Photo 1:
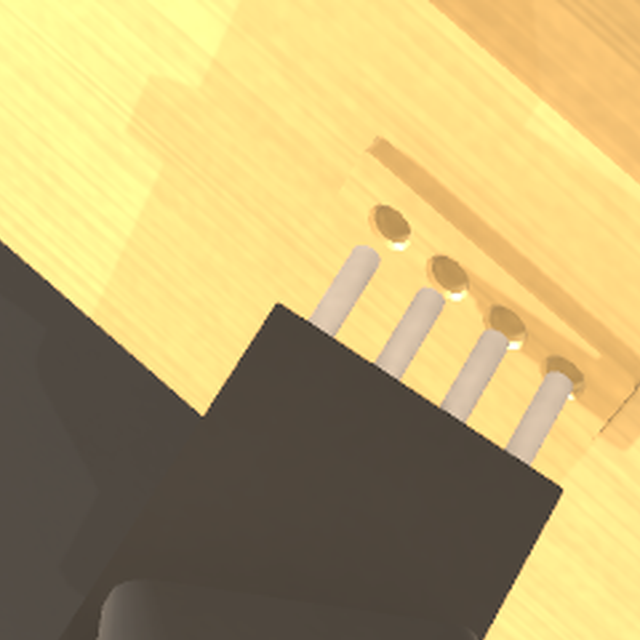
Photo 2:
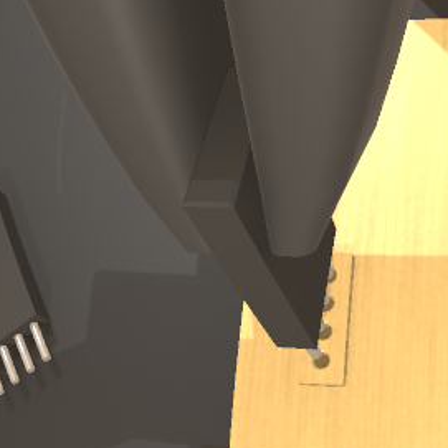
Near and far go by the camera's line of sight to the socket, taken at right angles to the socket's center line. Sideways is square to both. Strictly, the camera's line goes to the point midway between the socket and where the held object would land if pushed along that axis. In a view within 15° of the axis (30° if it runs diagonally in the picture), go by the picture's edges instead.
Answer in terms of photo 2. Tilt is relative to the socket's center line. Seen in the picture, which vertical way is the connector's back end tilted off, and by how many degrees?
Up, 10°
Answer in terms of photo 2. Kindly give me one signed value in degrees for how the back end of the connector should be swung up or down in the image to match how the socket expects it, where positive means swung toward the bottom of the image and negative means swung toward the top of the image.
+10°
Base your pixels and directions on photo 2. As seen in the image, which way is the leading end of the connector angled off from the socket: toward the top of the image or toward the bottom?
bottom
